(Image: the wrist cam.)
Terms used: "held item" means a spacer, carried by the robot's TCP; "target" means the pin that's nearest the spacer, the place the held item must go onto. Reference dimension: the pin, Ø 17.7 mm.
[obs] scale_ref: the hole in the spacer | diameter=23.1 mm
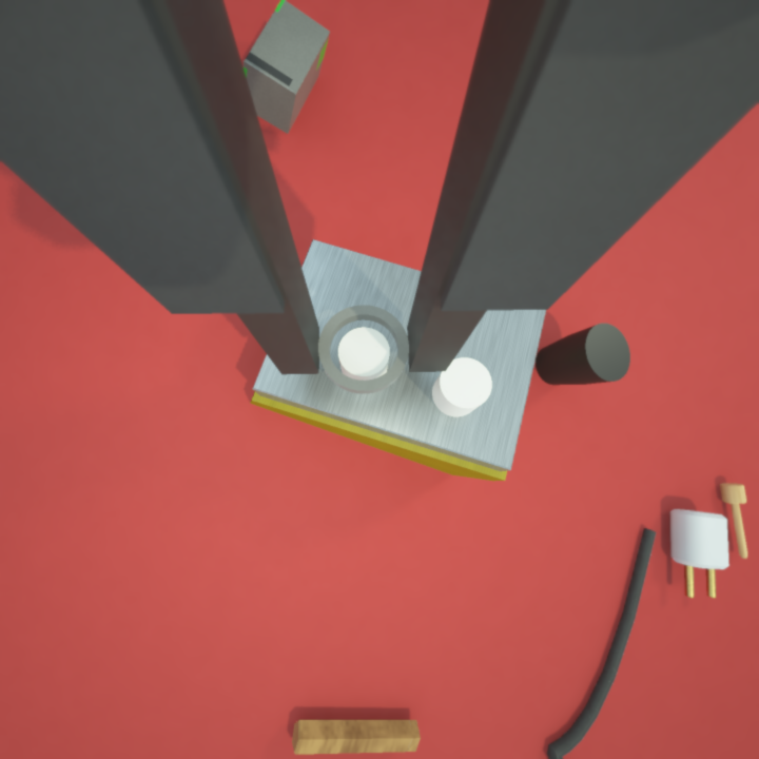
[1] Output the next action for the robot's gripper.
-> It's lined up and straight, so slide it straight on.
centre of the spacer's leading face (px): [363, 351]
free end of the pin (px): [364, 351]
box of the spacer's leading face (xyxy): [319, 311, 407, 393]
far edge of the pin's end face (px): [363, 327]
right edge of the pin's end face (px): [389, 351]
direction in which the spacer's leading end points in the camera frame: [-0.03, 0.26, 0.97]
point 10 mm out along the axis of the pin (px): [363, 341]
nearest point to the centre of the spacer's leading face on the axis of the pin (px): [364, 351]
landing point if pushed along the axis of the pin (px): [363, 351]
